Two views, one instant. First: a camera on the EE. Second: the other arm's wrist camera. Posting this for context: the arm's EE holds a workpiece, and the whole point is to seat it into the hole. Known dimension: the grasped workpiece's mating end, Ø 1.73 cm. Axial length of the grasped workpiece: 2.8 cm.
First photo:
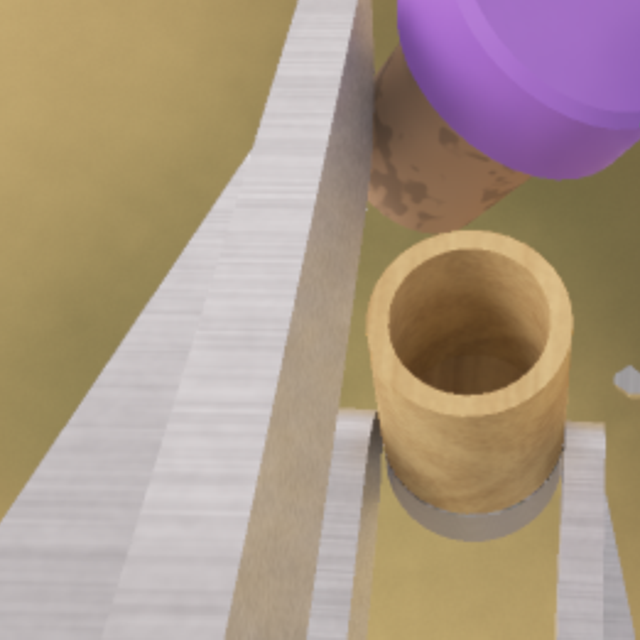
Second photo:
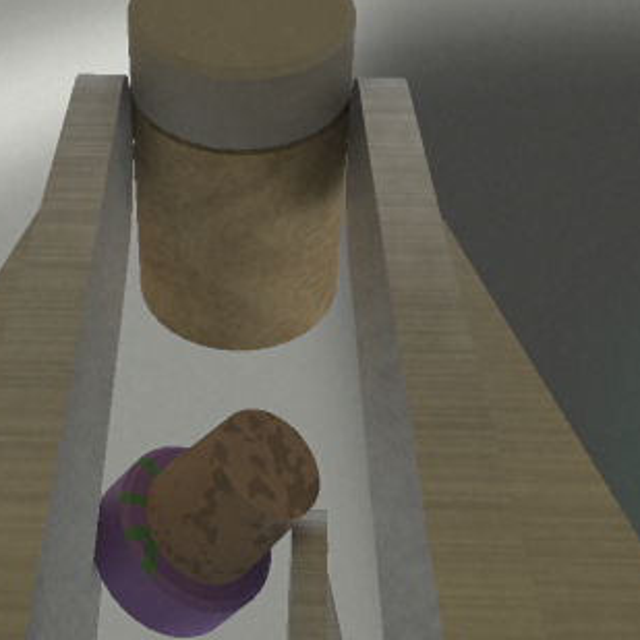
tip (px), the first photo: (415, 159)
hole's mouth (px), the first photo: (469, 319)
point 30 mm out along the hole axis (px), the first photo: (463, 171)
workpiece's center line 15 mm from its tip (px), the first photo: (500, 75)
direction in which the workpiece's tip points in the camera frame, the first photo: [-0.52, 0.54, 0.66]
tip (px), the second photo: (270, 462)
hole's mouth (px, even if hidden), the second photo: (238, 277)
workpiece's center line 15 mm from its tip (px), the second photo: (209, 515)
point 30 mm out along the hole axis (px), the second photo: (236, 444)
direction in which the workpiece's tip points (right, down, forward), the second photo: [0.52, -0.63, -0.58]
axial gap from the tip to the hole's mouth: 33 mm
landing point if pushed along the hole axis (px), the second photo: (276, 281)
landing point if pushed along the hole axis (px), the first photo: (428, 323)
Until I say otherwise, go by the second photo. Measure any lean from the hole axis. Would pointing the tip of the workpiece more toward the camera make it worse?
Yes
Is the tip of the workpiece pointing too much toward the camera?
Yes
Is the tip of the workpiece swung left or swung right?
It's swung right.
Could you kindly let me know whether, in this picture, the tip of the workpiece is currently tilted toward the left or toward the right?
The tip is tilted toward the right.
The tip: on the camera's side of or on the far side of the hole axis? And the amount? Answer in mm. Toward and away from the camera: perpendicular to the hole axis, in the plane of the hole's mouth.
1 mm to the camera's side
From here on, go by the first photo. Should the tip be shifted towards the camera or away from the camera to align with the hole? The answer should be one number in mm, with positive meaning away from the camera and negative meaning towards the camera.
0
